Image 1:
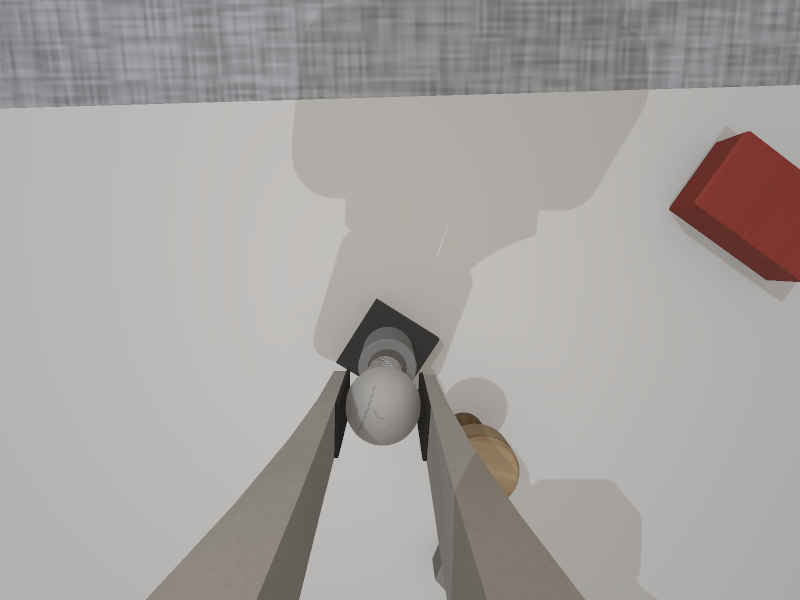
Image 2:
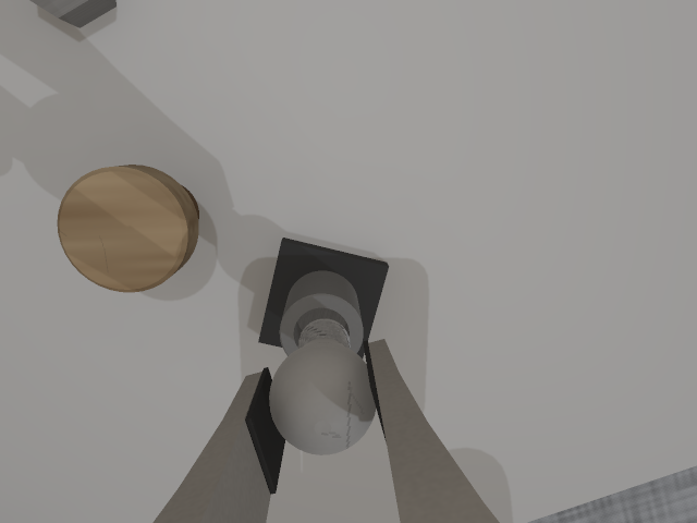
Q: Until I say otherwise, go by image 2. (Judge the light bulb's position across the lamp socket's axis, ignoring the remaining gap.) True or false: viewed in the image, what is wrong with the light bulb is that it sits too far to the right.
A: True
